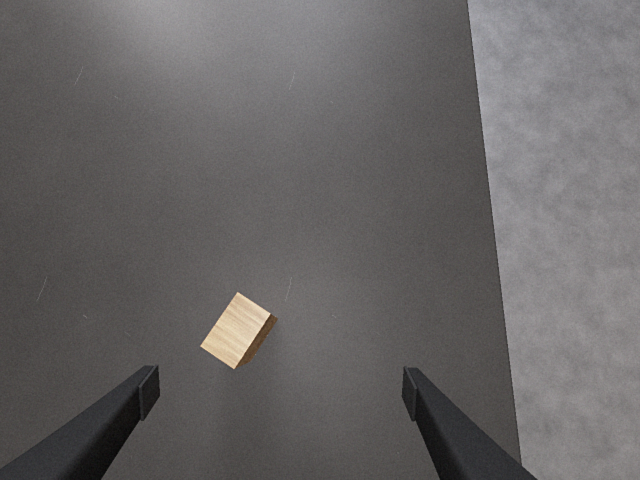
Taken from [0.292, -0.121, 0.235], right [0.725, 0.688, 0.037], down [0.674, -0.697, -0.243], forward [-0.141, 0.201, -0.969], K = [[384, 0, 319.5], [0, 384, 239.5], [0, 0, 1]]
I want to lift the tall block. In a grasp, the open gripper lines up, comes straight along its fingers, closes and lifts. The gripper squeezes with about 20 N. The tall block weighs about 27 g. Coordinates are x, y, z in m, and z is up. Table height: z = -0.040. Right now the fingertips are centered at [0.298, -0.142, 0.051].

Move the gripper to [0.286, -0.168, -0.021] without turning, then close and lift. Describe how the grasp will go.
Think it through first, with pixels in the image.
Open fingertips: [156, 384] and [333, 385]
Their height above the table: 0.019 m
Way in: clear.
Between the pads: nothing. They close 0.007 m to the side of it.
Answer: The fingers miss it, and close on air.

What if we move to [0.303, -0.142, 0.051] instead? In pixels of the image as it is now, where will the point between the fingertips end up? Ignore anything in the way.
[290, 388]

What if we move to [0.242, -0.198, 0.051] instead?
[101, 384]
